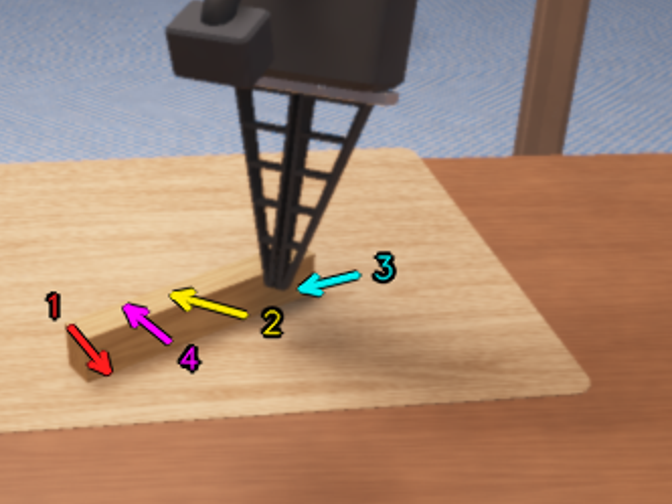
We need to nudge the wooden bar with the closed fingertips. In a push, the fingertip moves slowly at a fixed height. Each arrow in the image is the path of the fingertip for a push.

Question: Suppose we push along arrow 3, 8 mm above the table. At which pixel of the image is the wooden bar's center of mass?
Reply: (198, 306)

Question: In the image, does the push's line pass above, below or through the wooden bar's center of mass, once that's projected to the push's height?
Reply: Through it

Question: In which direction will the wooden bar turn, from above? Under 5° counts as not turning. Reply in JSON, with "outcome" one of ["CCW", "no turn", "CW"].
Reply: {"outcome": "no turn"}
